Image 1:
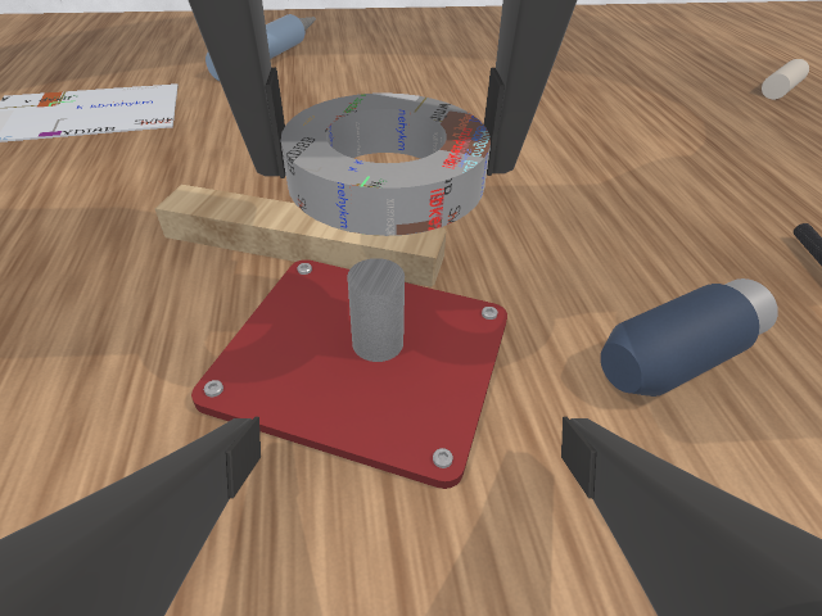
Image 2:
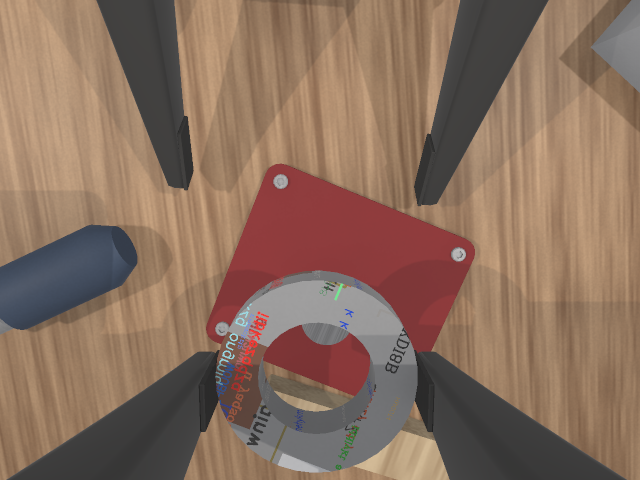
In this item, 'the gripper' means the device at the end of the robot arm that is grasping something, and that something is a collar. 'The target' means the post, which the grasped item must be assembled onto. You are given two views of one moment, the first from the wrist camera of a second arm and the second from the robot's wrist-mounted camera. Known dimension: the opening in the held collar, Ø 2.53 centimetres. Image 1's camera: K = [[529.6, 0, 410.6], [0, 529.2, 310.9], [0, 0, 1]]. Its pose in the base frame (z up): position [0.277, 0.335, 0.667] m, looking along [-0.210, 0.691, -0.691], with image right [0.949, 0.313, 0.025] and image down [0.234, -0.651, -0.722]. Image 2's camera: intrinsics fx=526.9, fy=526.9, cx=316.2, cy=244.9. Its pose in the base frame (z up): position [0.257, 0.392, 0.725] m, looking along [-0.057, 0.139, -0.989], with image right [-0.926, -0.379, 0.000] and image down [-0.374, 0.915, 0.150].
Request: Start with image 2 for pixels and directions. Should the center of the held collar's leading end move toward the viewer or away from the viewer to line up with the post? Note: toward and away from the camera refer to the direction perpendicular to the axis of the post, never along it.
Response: toward

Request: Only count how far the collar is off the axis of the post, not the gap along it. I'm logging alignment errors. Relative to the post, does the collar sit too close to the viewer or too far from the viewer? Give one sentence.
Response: It sits too far from the viewer.

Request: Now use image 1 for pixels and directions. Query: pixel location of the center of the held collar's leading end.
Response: x=386, y=179

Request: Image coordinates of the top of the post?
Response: x=376, y=276

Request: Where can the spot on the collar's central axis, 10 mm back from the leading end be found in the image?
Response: x=386, y=137

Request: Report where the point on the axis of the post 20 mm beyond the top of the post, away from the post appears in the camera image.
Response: x=374, y=209

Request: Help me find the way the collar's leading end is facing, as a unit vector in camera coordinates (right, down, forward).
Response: [-0.03, 0.72, 0.69]

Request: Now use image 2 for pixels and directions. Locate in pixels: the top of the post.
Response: x=327, y=320

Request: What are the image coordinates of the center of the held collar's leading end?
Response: x=316, y=361

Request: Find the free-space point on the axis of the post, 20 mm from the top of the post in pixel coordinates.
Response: x=328, y=343

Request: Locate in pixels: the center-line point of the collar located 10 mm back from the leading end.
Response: x=316, y=377

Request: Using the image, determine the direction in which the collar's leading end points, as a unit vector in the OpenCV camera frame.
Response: [0.00, -0.15, 0.99]

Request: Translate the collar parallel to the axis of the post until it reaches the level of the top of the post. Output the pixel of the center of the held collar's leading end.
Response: x=316, y=326

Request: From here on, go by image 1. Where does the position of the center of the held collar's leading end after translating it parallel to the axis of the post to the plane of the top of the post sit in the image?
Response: x=387, y=271
